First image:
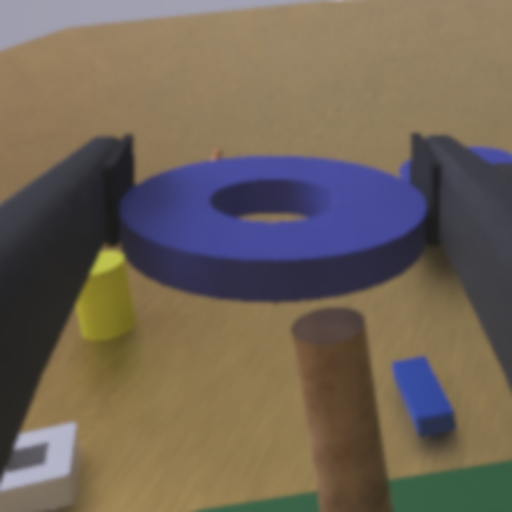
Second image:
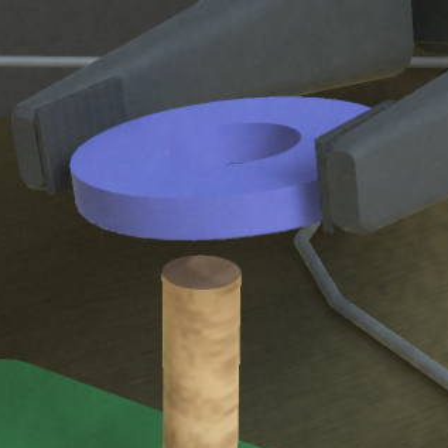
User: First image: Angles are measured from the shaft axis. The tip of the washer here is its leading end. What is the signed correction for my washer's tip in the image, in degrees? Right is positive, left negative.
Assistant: 9°
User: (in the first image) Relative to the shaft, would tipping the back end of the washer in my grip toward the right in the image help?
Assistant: No
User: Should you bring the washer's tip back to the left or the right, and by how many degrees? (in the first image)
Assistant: The right, 9°
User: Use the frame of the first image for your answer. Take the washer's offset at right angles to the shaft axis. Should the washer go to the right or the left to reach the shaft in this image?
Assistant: The right
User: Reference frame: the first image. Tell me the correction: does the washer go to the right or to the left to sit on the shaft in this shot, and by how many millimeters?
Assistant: To the right, 6.9 millimeters
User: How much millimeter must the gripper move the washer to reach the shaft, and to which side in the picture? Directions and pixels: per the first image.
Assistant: 6.9 mm to the right
